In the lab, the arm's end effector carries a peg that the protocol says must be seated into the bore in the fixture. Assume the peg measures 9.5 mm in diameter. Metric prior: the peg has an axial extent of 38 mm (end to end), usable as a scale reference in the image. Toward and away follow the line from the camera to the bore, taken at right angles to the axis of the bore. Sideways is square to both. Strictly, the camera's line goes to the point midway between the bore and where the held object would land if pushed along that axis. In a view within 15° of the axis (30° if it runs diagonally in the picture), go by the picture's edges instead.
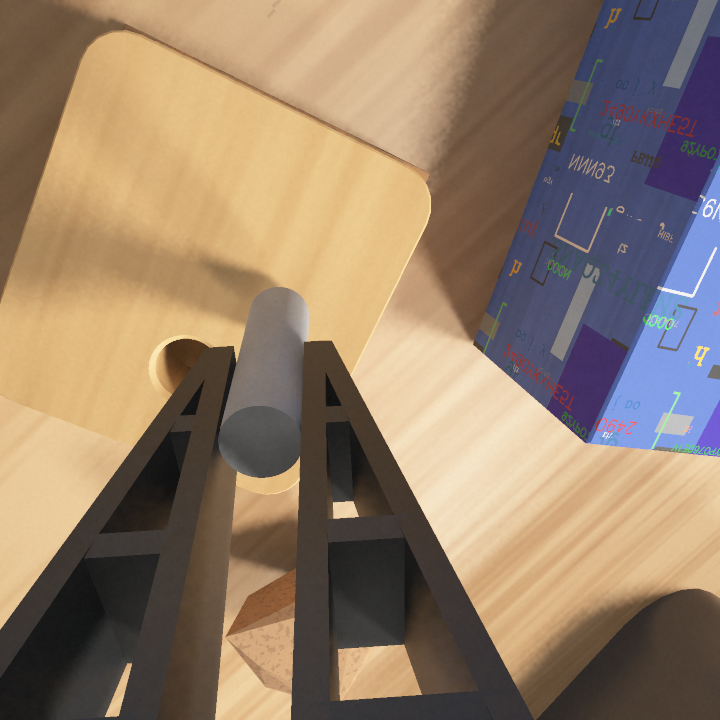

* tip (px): [279, 314]
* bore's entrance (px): [186, 370]
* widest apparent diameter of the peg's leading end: 59 px
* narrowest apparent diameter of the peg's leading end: 54 px
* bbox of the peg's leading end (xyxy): [249, 286, 309, 341]
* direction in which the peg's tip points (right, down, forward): [-0.04, -0.43, 0.90]
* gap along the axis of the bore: 3.0 mm
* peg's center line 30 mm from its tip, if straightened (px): [269, 381]
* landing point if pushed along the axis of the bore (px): [280, 309]
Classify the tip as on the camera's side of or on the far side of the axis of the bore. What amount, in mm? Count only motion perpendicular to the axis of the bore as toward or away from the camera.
camera's side, 15.1 mm
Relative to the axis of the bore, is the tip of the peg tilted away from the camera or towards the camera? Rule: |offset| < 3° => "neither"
towards
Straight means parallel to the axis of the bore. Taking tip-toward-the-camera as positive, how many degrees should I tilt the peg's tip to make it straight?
-6 degrees
